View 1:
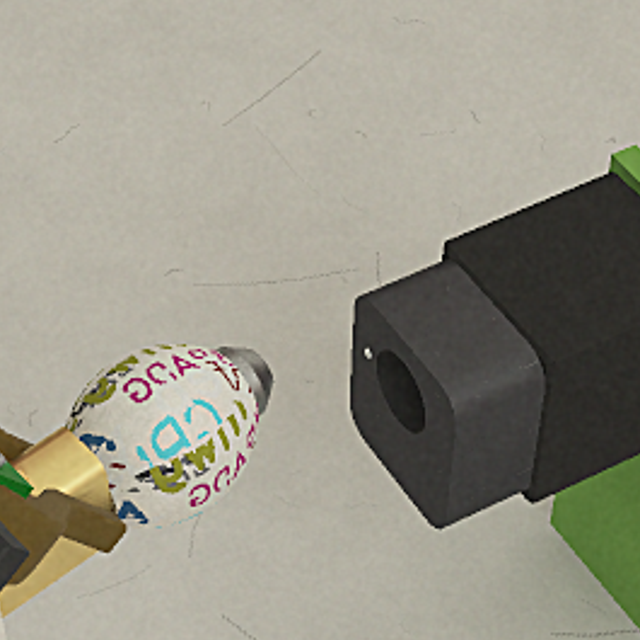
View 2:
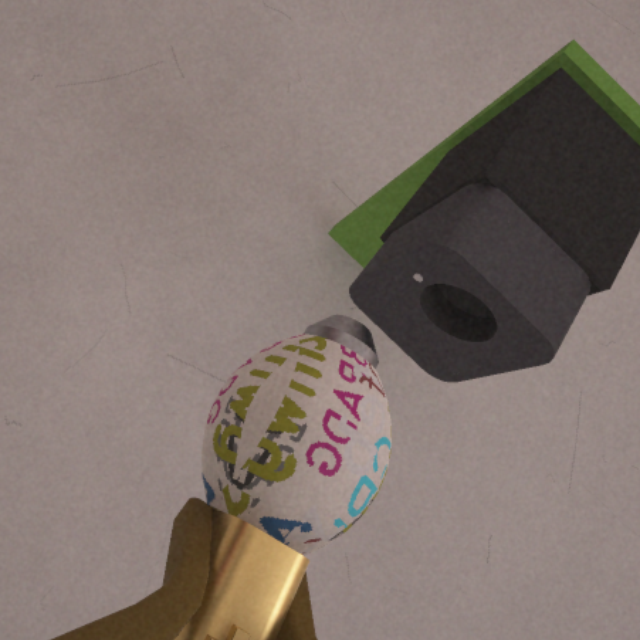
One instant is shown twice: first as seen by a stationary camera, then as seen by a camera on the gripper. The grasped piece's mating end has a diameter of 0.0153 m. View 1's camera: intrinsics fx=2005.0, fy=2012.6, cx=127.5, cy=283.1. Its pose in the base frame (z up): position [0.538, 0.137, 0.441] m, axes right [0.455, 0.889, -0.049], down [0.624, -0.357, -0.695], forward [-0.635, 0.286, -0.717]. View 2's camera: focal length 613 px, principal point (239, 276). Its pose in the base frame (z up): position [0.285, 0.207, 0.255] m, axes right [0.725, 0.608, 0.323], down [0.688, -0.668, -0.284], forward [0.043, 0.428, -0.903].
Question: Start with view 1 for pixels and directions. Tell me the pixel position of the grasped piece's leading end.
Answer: (258, 368)
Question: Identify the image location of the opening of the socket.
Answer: (400, 391)
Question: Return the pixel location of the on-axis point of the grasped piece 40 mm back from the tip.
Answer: (96, 478)
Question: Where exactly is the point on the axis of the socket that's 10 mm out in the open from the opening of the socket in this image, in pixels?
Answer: (356, 411)
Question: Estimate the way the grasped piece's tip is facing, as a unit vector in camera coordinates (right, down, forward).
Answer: [0.78, -0.50, 0.38]
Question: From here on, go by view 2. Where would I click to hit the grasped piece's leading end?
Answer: (350, 327)
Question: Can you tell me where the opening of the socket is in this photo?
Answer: (456, 313)
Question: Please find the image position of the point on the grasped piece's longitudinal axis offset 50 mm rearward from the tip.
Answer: (230, 578)
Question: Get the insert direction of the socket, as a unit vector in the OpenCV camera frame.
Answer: [0.61, -0.67, 0.43]
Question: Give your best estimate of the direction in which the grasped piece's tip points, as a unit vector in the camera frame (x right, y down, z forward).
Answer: [0.47, -0.80, 0.38]
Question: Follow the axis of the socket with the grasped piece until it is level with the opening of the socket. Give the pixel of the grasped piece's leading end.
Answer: (404, 255)
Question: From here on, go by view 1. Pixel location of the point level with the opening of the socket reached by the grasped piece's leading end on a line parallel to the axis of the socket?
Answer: (353, 327)
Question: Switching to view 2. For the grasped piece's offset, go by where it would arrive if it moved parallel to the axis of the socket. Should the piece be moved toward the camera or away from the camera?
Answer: away from the camera
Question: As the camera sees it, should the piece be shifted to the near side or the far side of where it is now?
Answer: the far side
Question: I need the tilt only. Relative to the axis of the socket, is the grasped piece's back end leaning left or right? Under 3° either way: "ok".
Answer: Right
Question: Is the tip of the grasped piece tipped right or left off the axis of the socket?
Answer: Left
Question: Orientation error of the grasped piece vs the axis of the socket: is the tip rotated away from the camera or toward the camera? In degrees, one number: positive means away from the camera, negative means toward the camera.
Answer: -6
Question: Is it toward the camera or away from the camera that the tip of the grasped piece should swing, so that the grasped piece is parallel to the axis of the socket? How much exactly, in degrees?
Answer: Away, 6°
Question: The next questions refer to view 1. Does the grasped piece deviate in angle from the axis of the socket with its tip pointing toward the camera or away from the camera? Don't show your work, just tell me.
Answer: Away
